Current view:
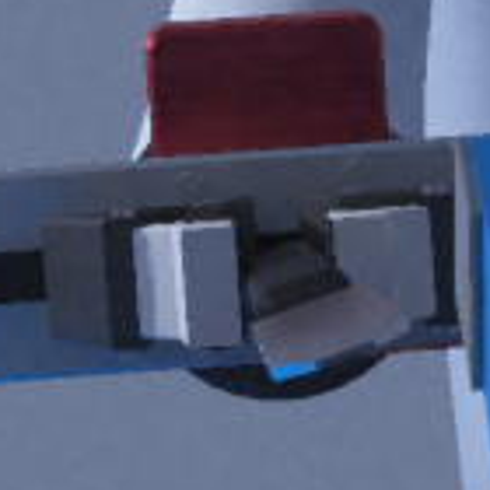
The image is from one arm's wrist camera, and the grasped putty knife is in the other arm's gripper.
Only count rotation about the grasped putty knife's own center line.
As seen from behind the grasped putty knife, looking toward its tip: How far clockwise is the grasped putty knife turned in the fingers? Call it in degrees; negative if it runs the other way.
16.2

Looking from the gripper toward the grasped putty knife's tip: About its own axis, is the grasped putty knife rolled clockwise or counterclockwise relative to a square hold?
clockwise

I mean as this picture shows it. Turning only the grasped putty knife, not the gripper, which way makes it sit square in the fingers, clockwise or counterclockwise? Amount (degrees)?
clockwise, 16.2 degrees
